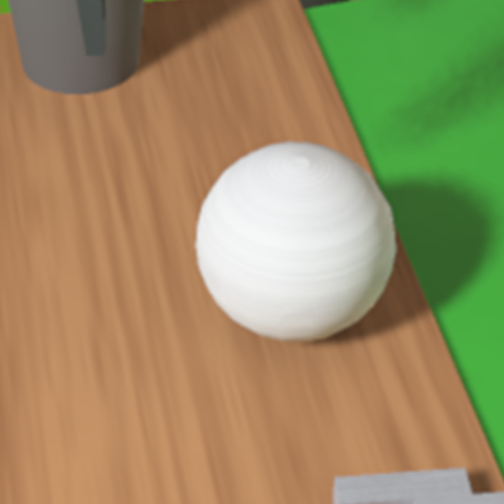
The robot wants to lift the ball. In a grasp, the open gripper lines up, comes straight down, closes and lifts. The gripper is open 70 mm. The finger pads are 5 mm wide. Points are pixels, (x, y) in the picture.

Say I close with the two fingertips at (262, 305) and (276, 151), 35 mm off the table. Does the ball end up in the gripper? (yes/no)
yes
